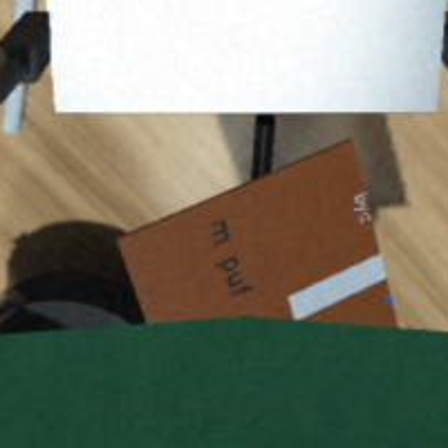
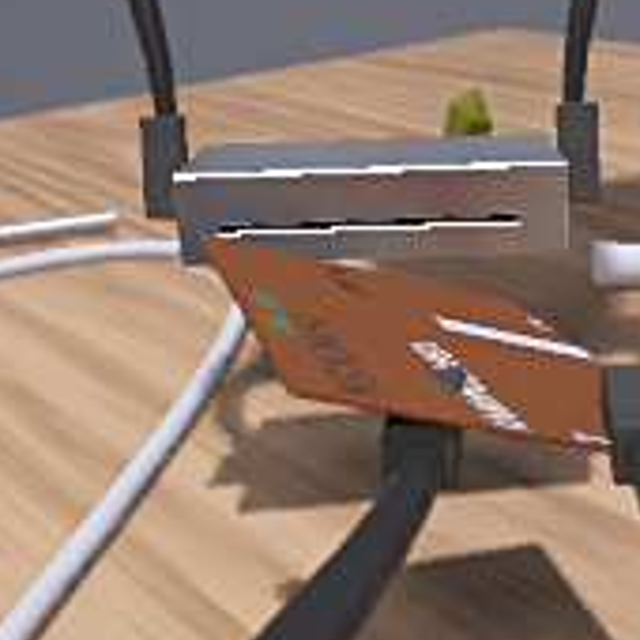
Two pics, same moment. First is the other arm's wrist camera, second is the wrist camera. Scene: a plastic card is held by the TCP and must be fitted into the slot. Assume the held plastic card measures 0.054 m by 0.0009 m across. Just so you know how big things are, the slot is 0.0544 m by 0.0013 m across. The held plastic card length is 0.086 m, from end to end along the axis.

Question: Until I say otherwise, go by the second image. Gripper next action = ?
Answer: Tilt the plastic card's rear end 14 degrees left, pivoting on its tip. Turn it 18 degrees counterclockwise, as seen from its rear end. Move the plastic card 0.6 mm right and 2.7 mm up in the image. Then guide it straight in.

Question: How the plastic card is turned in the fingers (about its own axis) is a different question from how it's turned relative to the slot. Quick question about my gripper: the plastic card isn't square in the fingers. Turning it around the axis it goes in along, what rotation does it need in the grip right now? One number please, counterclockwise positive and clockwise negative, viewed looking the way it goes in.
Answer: 18°

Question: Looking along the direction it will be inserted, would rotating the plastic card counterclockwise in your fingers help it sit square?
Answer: Yes

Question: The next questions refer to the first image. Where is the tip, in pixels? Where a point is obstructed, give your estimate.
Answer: (238, 186)

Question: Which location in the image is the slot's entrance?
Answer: (241, 86)

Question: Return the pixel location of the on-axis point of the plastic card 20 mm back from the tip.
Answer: (261, 262)

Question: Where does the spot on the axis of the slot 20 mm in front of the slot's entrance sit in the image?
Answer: (241, 172)

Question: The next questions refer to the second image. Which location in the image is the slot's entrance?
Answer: (369, 224)

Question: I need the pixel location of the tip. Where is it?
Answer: (361, 271)

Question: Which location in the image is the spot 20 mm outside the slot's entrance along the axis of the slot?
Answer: (366, 248)

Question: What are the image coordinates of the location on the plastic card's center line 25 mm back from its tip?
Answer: (399, 305)

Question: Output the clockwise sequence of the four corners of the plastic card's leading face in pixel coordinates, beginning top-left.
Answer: (208, 234), (504, 300), (502, 305), (206, 240)

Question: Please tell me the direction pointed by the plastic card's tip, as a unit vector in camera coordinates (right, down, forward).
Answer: [-0.34, -0.14, 0.93]

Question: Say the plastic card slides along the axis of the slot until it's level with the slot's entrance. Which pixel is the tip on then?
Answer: (366, 238)

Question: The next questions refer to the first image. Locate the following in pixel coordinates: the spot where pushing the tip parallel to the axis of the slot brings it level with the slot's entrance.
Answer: (237, 80)
